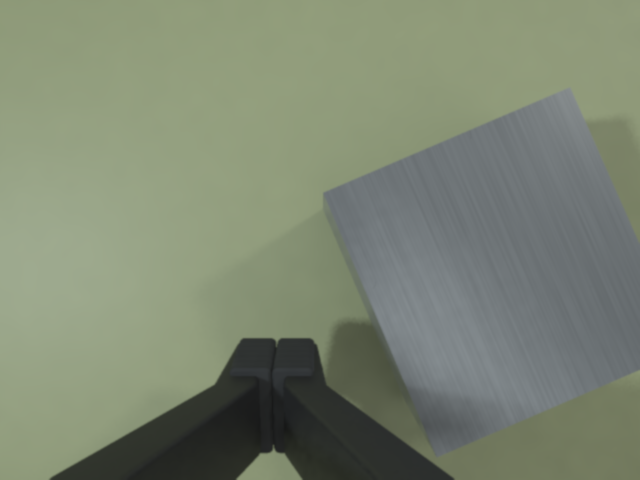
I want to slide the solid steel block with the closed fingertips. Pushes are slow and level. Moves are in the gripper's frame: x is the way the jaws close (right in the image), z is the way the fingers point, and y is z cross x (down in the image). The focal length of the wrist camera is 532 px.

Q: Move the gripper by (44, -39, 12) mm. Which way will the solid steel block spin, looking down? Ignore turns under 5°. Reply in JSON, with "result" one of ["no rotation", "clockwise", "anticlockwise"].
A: {"result": "clockwise"}
